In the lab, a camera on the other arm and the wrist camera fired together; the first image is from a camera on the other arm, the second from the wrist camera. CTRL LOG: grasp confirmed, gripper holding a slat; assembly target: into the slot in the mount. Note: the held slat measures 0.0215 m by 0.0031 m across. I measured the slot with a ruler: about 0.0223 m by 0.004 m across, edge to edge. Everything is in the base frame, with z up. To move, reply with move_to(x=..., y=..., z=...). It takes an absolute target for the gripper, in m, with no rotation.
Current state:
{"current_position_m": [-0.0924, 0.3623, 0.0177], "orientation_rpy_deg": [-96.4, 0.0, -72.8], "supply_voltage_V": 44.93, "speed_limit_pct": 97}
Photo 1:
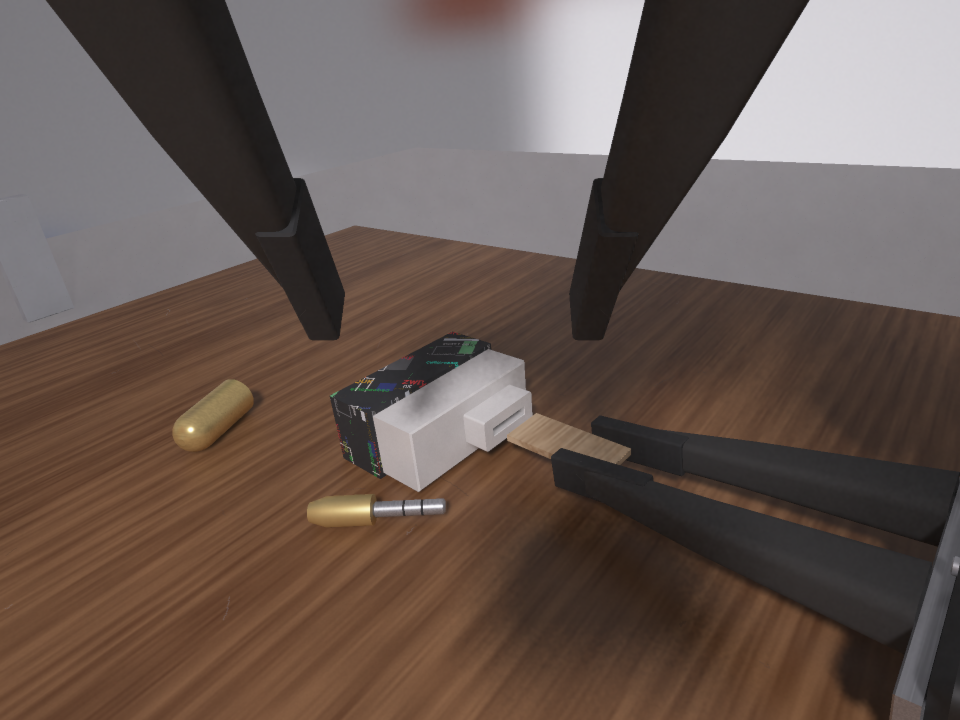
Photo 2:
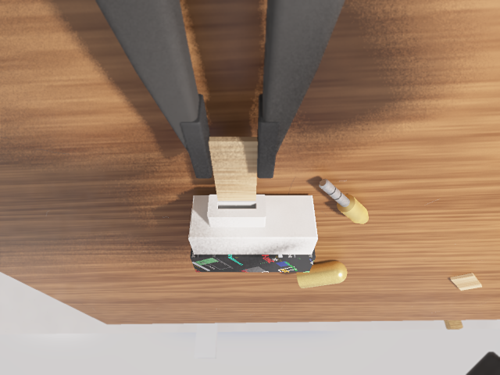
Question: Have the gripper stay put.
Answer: move_to(x=-0.0924, y=0.3623, z=0.0177)
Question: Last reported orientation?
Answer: [-96.4, 0.0, -72.8]
